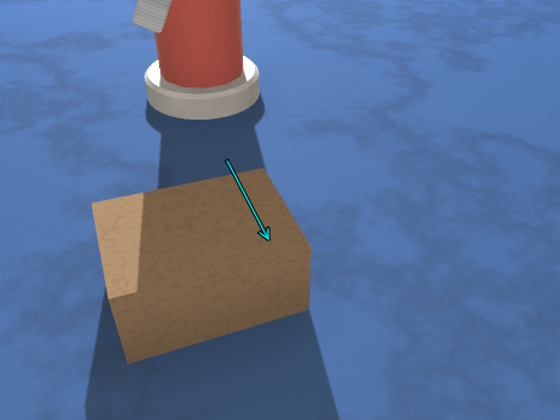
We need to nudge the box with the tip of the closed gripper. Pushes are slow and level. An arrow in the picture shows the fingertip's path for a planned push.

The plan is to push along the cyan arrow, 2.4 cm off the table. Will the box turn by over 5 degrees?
Yes
